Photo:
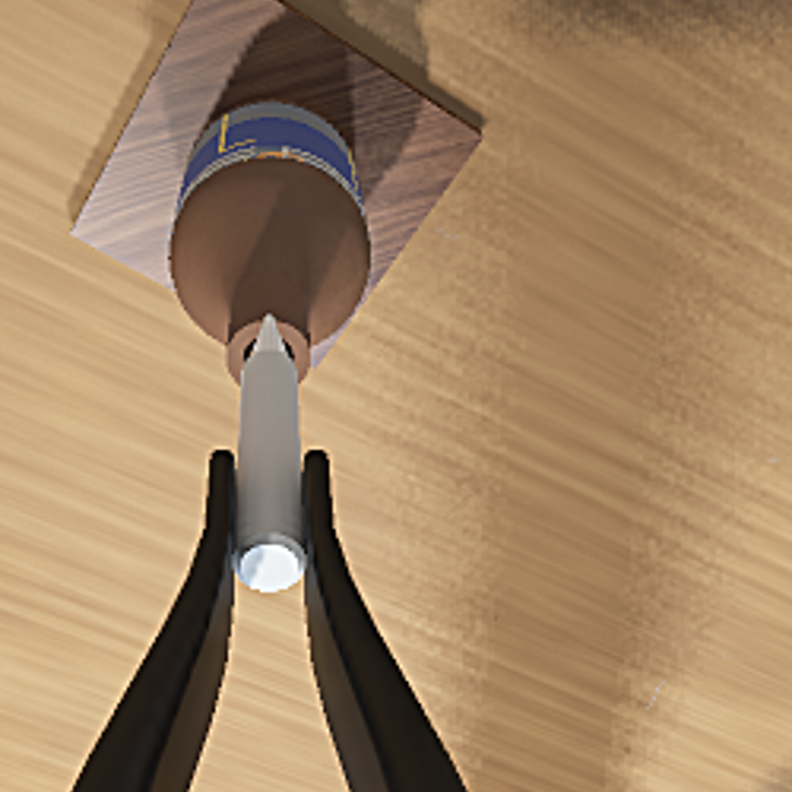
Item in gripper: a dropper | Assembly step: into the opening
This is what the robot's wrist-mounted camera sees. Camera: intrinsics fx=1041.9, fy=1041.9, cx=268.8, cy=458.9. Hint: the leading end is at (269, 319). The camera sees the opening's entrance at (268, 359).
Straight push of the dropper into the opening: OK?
No. Shift the dropper 8 mm away from the camera. Then push it straight in.
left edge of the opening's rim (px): (243, 358)
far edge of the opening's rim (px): (268, 381)
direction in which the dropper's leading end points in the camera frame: [0.00, -0.54, 0.84]
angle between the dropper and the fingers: 0°
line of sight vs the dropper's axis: 25°
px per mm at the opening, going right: 5.3
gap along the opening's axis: 0 mm
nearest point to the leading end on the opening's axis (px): (268, 359)
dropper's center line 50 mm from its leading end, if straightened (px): (267, 474)
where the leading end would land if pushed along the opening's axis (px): (269, 318)
